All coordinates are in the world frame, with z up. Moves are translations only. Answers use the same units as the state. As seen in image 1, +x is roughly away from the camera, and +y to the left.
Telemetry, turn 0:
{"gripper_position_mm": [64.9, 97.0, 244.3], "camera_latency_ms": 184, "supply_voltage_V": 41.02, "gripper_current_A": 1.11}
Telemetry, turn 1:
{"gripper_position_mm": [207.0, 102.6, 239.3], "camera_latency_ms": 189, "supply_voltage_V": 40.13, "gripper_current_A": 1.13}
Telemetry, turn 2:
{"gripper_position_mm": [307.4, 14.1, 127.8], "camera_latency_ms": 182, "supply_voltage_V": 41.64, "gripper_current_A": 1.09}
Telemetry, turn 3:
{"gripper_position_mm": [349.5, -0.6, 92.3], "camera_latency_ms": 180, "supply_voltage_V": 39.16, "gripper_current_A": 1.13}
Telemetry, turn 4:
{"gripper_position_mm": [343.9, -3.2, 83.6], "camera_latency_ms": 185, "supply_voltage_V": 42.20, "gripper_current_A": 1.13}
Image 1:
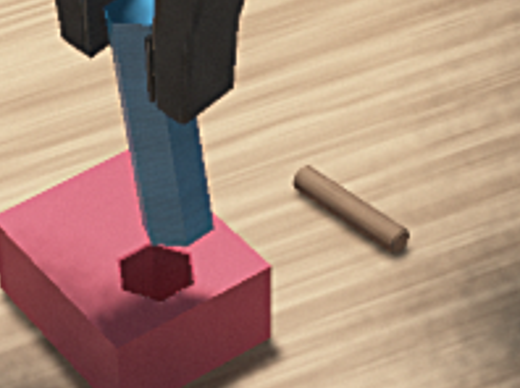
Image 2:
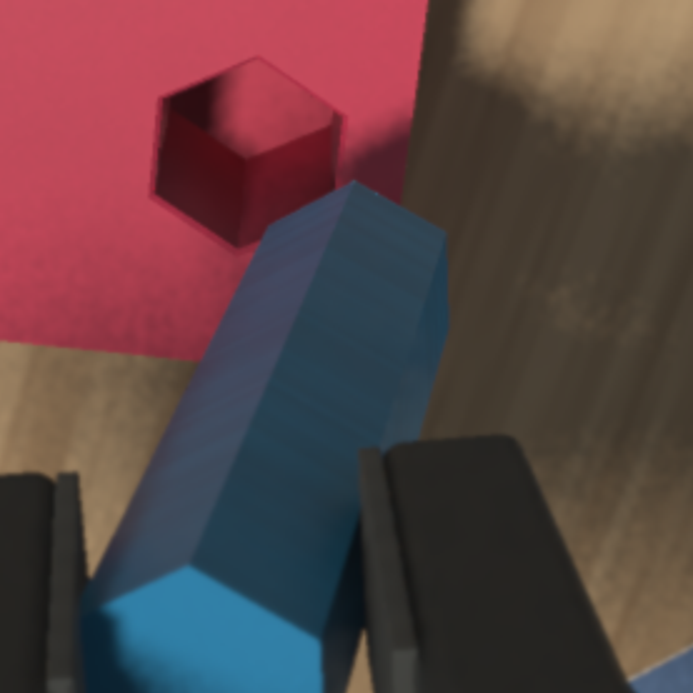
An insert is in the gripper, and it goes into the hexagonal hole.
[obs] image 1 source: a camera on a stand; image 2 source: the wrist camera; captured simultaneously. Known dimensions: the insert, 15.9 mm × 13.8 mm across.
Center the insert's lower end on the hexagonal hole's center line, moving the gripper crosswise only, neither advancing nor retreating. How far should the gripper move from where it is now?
[8.2, 4.3, 0.0]
